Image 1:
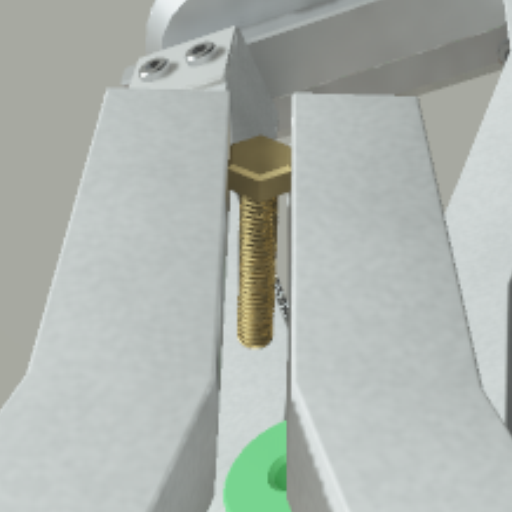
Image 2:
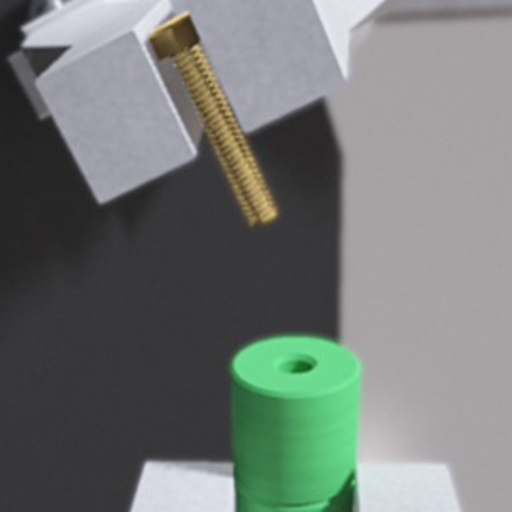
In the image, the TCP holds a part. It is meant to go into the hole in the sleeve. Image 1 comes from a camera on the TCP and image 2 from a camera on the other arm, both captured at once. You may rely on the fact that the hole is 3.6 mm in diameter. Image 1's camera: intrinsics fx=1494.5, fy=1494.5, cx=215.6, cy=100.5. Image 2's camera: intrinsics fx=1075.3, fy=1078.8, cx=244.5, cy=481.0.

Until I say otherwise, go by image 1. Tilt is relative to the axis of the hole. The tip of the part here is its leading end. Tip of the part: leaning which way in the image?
Left
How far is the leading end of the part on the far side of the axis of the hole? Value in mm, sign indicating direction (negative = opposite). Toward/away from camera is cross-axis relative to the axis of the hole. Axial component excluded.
-1.1
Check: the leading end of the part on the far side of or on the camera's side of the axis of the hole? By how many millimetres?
Camera's side, 1.1 mm
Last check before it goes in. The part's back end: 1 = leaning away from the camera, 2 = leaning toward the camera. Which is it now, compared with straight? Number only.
2
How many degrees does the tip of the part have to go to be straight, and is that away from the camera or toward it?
13°, toward the camera
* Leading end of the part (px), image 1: (255, 337)
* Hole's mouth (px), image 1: (291, 470)
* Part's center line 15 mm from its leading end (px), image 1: (259, 197)
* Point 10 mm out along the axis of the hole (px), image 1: (246, 391)
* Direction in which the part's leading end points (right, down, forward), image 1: [0.00, 0.80, 0.60]
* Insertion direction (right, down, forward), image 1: [0.40, 0.78, 0.48]
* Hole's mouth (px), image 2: (295, 363)
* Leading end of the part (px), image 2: (264, 219)
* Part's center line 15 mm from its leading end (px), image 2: (193, 66)
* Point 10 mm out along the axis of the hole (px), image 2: (295, 271)
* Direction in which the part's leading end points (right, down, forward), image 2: [0.43, 0.80, 0.43]
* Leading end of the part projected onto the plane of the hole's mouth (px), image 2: (265, 364)
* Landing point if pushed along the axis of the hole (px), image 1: (324, 461)
